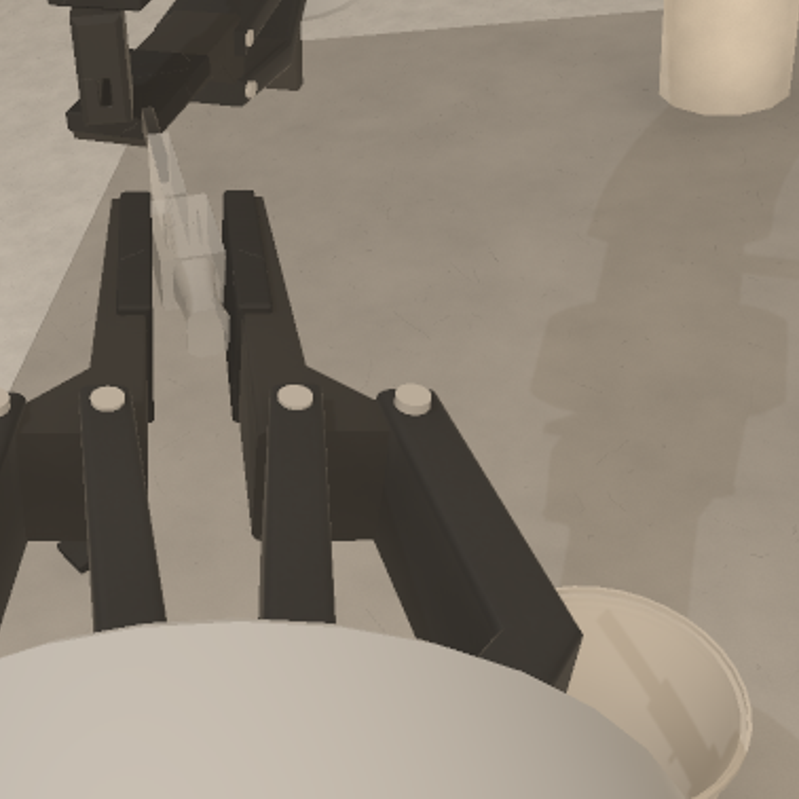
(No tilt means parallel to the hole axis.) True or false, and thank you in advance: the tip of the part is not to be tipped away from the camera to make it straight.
False

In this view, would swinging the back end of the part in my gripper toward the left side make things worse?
No

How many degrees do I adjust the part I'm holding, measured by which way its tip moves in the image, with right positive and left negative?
9°

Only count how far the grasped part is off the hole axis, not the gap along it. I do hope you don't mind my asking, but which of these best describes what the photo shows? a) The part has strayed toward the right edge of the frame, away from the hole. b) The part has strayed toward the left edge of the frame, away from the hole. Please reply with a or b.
a

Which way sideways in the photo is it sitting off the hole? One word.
right

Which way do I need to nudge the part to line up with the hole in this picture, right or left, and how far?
Left, 9 mm

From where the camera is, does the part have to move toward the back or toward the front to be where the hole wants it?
back
